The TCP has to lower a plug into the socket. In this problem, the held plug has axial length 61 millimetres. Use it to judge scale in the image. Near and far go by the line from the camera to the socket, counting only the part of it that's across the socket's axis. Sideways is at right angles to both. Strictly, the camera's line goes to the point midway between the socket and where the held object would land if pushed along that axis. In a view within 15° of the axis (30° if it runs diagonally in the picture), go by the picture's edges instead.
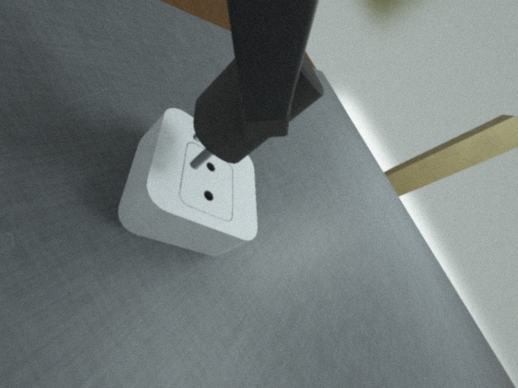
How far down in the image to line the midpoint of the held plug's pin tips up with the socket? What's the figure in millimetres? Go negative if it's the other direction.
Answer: 15.4
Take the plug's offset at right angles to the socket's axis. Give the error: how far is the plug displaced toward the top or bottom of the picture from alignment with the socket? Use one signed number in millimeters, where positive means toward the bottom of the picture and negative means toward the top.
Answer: -15.4 mm
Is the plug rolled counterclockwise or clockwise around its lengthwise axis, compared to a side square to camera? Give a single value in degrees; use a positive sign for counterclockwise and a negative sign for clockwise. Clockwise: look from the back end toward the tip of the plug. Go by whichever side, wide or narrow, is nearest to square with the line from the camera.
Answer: 25
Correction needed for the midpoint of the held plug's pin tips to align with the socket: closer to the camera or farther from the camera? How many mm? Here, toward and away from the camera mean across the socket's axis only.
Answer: 8.1 mm farther
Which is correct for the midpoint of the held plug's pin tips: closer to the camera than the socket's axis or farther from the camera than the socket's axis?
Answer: Closer
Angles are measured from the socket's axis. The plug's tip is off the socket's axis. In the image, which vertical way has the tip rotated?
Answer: Down
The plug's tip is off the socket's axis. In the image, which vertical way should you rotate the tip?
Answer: Up
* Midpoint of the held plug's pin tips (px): (194, 151)
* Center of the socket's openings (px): (209, 180)
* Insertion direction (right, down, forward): [-0.72, 0.44, 0.53]
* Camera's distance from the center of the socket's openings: 13.6 cm
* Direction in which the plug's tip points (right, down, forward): [-0.73, 0.51, 0.46]
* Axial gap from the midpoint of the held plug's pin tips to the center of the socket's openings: 11.3 mm
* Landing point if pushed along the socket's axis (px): (180, 163)
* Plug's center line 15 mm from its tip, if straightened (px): (215, 133)
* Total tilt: 5°
